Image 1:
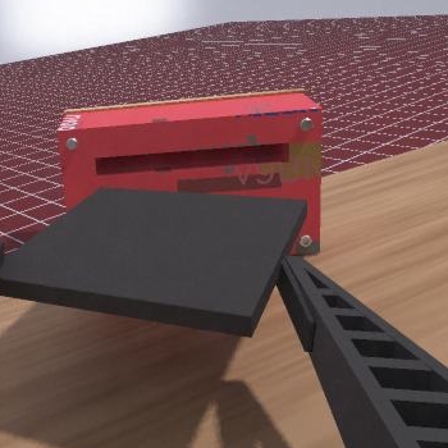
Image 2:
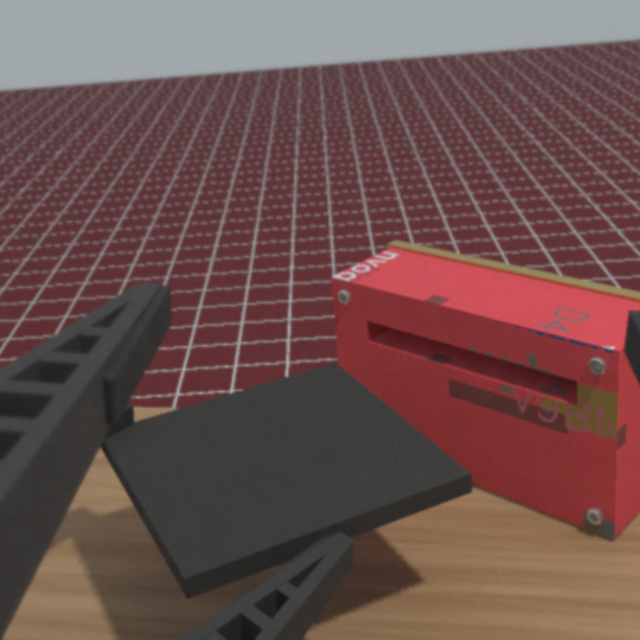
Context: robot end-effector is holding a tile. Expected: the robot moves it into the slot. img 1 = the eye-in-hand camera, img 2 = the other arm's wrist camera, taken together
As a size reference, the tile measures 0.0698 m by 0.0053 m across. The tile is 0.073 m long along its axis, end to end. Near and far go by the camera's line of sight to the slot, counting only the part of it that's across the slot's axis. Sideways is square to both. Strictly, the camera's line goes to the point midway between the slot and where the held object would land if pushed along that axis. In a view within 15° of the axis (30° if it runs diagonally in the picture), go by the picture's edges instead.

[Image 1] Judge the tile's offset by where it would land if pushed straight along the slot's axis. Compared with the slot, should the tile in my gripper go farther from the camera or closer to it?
It should go closer to the camera.

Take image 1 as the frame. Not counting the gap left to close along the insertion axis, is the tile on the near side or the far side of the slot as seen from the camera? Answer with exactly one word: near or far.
far

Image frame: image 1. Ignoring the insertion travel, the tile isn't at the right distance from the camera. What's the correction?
Bring it closer to the camera.

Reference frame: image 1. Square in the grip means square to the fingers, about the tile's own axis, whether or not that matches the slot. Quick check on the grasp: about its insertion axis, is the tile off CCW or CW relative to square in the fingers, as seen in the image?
CCW

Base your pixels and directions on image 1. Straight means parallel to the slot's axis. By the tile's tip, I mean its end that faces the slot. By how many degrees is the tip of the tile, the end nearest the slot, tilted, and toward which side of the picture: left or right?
21° to the right
